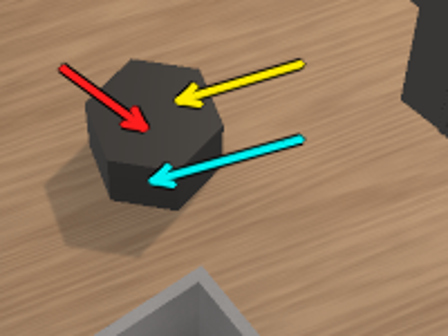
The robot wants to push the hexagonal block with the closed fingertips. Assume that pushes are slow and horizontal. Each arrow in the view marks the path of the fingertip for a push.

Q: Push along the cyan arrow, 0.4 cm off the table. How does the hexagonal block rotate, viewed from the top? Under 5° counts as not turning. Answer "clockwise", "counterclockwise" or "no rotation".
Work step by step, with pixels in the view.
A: The push goes from [300, 139] to [153, 180].
In the view, it goes mostly left.
The center of mass is at [154, 135]. Projected to the push's height, it's at [155, 149].
The push's line passes below the center of mass.
Pushing left, below the center of mass, turns it clockwise.
Answer: clockwise
